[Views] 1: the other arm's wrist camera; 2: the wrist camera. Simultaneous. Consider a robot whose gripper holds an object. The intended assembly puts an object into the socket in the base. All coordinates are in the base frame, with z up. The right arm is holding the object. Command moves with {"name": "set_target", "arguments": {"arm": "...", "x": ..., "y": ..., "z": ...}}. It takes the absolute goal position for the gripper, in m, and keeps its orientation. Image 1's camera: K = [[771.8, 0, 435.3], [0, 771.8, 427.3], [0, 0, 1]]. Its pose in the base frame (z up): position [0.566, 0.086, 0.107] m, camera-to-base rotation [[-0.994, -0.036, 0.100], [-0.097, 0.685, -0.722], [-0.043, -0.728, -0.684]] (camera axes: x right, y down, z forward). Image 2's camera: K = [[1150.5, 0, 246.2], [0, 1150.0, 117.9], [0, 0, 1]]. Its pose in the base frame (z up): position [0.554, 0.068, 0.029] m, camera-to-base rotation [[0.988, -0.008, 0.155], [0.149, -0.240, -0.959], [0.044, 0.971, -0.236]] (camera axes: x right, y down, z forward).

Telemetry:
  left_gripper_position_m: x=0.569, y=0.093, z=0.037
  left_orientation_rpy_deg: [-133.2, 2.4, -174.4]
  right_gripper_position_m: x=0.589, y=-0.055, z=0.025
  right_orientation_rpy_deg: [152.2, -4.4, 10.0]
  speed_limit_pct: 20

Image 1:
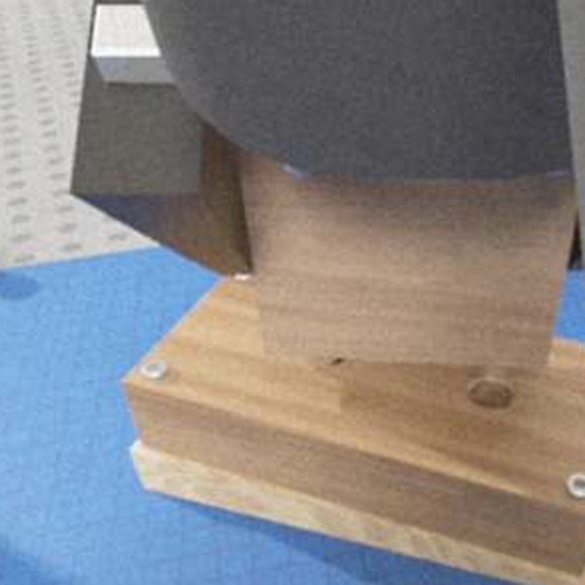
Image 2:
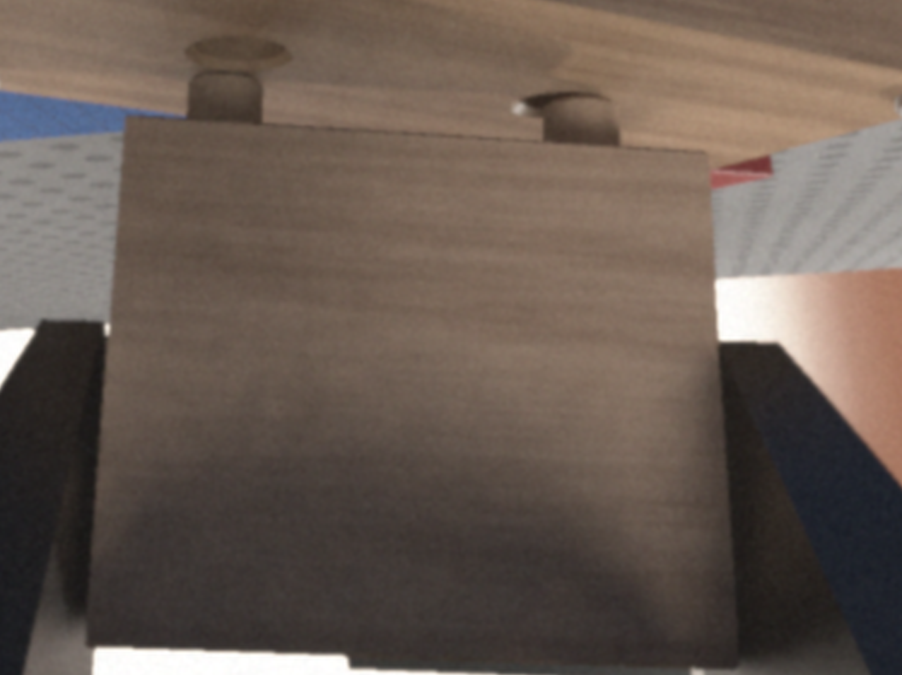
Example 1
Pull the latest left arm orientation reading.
[-133.2, 2.4, -174.4]

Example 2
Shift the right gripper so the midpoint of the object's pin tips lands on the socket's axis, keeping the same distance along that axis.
{"name": "set_target", "arguments": {"arm": "right", "x": 0.589, "y": -0.052, "z": 0.025}}
